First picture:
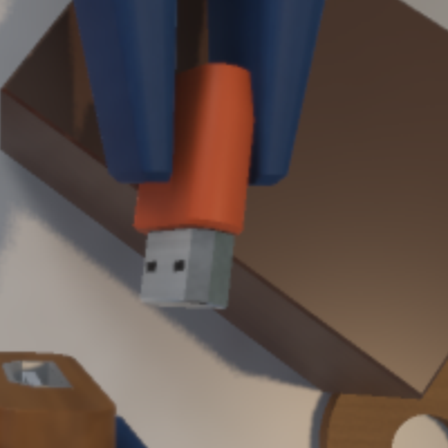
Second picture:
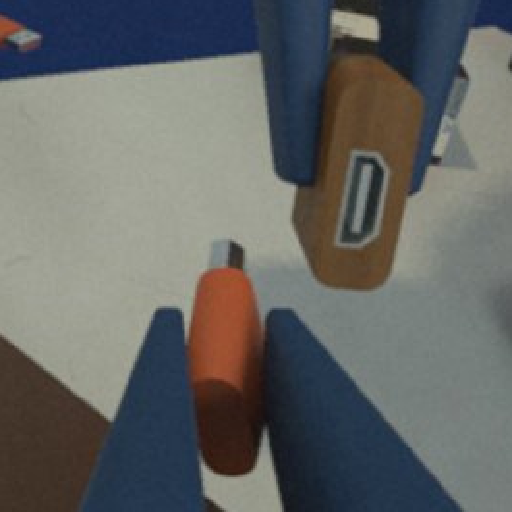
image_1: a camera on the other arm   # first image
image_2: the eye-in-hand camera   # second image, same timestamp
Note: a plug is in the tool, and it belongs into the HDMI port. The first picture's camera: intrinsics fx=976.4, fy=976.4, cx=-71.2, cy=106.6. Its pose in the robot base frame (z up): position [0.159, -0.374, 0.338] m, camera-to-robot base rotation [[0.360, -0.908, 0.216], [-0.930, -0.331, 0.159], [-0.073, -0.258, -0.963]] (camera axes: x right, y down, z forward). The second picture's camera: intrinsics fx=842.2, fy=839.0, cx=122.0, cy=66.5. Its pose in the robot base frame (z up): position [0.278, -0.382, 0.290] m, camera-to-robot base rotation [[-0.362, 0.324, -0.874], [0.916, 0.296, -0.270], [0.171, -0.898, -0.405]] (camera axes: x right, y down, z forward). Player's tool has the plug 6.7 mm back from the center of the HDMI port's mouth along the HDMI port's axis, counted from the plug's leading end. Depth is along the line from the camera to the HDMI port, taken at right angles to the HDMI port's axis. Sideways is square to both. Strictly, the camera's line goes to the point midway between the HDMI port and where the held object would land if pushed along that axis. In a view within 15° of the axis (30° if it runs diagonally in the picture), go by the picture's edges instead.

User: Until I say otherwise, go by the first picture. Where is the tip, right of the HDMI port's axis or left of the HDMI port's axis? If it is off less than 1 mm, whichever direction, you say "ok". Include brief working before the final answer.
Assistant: Tip at [176, 304], HDMI port at [33, 373]
Gap along the axis ≈ 6.7 mm
Pushed straight in, it lands at [176, 360]
Its miss has a component of 142.5 px right
Scale that way ≈ 8.74 px/mm
Offset = 142.5 / 8.74 = 16.3 mm
Final answer: Right

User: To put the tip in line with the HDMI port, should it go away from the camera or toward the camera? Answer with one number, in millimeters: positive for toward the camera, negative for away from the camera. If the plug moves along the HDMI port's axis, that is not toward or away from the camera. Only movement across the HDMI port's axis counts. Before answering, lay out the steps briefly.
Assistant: The first picture: tip at [176, 304], HDMI port at [33, 373]
The second picture: tip at [236, 278], HDMI port at [363, 200]
Let g be the gap along the axis, d the offset away from the first picture's camera, and s the offset to the right in the first picture
s ≈ 16.3 mm
In the first picture it looks 8.9 mm out along the axis: 0.99 g + 0.17 d - 0.01 s = 8.9
In the second picture it looks -21.6 mm across the axis (right is positive): -0.77 d - 0.64 s = -21.6
Solving: g = 6.7 mm, d = 14.5 mm
Final answer: 14.5

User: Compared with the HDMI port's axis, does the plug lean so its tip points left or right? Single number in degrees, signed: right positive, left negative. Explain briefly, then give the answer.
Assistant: Tip at [176, 304]
20 mm back along its center line: [194, 147]
If it were straight, that would be at [176, 142]
The difference has a component of 20.2 px right
At about 8.17 px/mm, that's 20.2 / 8.17 = 2.5 mm
Its tail end leans asin(2.5 / 20) = 7° that way, so its tip points left
Final answer: -7

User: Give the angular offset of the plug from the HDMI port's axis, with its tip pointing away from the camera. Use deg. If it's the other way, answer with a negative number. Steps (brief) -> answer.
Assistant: If it were straight, the plug would be seen about 84° from end-on
It's seen about 95° from end-on
Its tail end leans 95 - 84 = 11° away from the camera, so its tip points toward the camera
Final answer: -11

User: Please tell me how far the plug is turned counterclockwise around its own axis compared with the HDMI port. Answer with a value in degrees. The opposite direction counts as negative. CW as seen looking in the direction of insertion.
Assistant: 19

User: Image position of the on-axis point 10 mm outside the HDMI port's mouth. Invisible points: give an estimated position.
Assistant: [35, 281]

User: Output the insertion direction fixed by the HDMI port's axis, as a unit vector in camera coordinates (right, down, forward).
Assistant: [-0.02, 1.00, -0.09]

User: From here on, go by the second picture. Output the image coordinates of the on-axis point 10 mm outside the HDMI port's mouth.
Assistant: [381, 229]

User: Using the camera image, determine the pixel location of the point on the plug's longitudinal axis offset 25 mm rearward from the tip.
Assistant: [224, 402]

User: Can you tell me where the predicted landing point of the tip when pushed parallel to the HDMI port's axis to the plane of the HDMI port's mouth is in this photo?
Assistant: [231, 256]

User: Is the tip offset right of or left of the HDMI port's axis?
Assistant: Left
